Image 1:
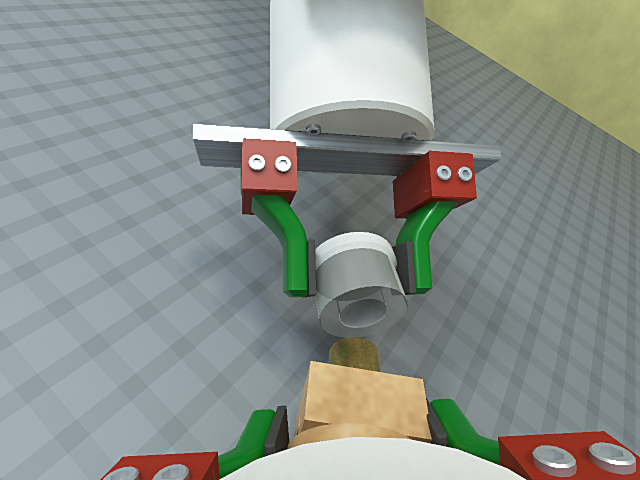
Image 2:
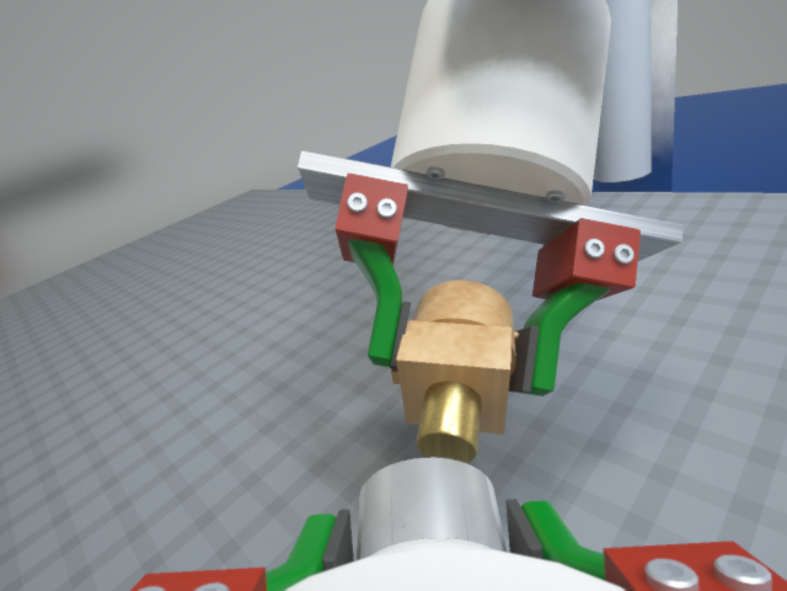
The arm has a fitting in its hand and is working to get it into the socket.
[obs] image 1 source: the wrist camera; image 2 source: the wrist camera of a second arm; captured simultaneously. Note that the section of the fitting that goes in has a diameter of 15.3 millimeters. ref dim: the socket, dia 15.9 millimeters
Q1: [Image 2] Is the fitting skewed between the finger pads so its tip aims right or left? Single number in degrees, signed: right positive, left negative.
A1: -5
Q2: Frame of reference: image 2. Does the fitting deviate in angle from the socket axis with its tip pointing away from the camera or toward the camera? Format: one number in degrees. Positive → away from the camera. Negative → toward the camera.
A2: 6
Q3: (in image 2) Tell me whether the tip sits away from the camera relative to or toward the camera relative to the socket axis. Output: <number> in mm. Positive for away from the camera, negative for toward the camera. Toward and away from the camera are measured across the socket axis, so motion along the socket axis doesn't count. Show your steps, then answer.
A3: Image 2: tip at [446, 449], socket at [426, 498]
Image 1: tip at [354, 352], socket at [363, 314]
Let g be the gap along the axis, d the offset away from image 2's camera, and s the offset to the right in image 2
s ≈ 5.8 mm
In image 2 it looks 10.8 mm out along the axis: 0.86 g - 0.51 d + 0.02 s = 10.8
In image 1 it looks 10.4 mm out along the axis: 0.85 g + 0.48 d - 0.21 s = 10.4
Solving: g = 13.1 mm, d = 1.1 mm
So: 1.1
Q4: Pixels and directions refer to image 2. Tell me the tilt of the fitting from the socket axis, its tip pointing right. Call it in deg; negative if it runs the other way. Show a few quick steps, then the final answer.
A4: Tip at [446, 449]
30 mm back along its center line: [458, 358]
If it were straight, that would be at [435, 365]
The difference has a component of 23.5 px right
At about 3.36 px/mm, that's 23.5 / 3.36 = 7.0 mm
Its back end leans asin(7.0 / 30) = 13° that way, so its tip points left
So: -13
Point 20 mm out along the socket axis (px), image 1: [378, 371]
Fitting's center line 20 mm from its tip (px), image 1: [354, 416]
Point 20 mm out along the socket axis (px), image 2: [420, 426]
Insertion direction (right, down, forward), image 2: [0.01, 0.58, -0.82]
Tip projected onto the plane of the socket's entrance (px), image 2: [452, 499]
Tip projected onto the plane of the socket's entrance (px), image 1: [346, 316]
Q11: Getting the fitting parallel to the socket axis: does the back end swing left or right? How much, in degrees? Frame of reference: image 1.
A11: Right, 10°
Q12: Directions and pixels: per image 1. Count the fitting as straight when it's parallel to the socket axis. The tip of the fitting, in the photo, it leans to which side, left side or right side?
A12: right
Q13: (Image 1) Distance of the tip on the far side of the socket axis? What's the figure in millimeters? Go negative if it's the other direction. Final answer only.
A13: -1.2
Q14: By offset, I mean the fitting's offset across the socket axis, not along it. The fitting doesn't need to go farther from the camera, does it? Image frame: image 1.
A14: Yes, it does.
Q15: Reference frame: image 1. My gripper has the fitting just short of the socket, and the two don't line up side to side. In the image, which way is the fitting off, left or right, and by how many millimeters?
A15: Left, 5.8 mm
